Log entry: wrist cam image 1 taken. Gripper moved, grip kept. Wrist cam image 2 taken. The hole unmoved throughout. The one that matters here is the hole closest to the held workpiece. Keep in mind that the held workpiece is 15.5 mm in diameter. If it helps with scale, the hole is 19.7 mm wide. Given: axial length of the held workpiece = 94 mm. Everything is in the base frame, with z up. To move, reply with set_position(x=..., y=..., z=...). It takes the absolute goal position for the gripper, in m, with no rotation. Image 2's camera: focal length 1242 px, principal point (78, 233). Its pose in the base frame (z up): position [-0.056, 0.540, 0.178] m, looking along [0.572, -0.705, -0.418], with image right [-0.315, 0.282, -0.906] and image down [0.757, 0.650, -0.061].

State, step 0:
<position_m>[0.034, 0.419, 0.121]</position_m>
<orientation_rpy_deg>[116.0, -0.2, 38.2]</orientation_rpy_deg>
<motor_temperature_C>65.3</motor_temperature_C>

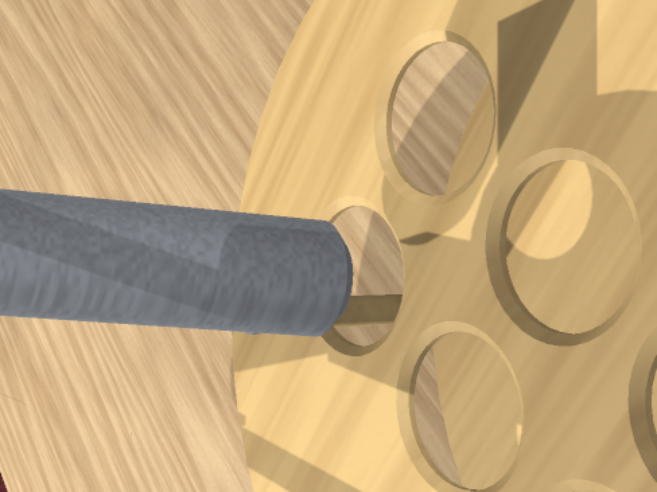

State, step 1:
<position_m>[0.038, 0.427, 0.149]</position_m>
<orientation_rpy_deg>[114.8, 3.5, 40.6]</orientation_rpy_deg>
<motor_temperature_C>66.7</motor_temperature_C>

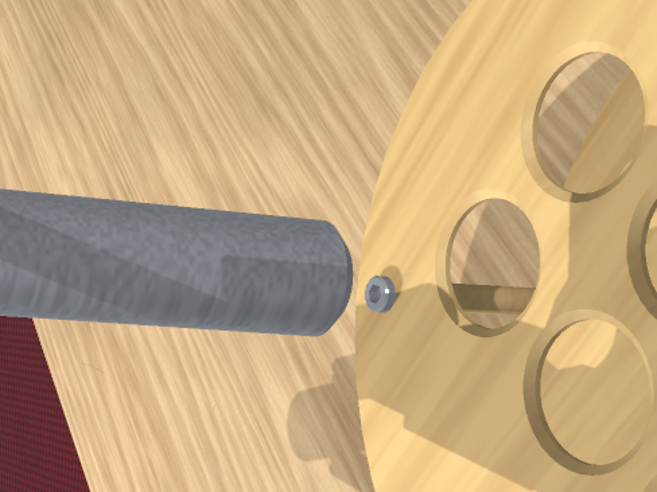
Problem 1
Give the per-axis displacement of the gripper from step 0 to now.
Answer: [0.004, 0.008, 0.028]
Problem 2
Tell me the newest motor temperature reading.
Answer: 66.7 C
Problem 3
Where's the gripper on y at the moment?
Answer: 0.427
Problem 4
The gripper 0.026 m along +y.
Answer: set_position(x=0.038, y=0.453, z=0.149)
